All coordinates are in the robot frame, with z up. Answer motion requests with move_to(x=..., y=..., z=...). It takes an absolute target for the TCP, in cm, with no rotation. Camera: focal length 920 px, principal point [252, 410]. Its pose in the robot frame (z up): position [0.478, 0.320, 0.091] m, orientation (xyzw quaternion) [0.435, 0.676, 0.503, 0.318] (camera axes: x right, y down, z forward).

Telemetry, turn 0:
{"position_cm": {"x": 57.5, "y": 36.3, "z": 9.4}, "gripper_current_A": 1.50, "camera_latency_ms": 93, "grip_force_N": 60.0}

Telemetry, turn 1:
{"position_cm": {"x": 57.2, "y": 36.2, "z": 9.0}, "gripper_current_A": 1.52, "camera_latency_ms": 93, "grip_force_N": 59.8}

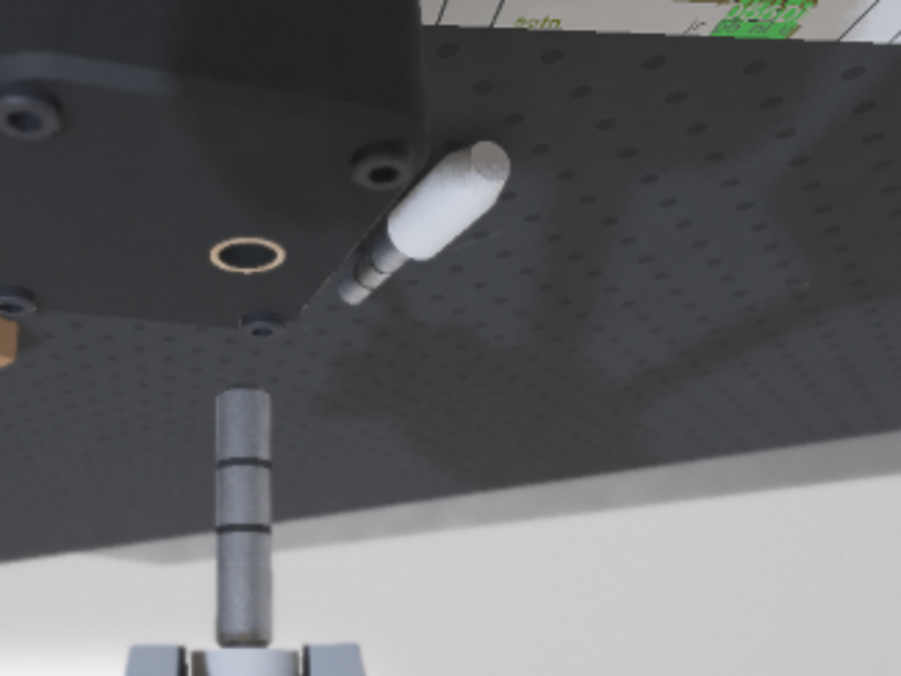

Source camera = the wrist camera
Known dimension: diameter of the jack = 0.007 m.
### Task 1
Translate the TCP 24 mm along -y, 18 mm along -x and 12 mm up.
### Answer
move_to(x=55.4, y=33.8, z=10.2)
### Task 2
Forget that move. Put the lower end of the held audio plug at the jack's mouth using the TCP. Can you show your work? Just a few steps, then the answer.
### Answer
Now at {"x": 57.2, "y": 36.2, "z": 9.0}
Move by {"x": -0.6, "y": -0.2, "z": -1.5}
x: 57.2 - 0.6 = 56.6
y: 36.2 - 0.2 = 36.0
z: 9.0 - 1.5 = 7.5
=> move_to(x=56.6, y=36.0, z=7.5)
